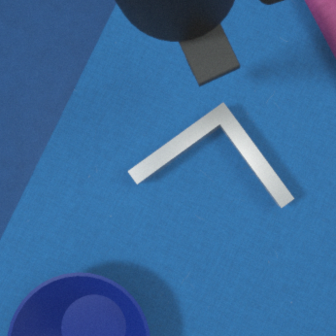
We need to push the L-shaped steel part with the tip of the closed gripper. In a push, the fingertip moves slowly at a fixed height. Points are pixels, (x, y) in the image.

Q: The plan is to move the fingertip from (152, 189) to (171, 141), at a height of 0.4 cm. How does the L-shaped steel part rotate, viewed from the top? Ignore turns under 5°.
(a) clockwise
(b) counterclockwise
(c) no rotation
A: a
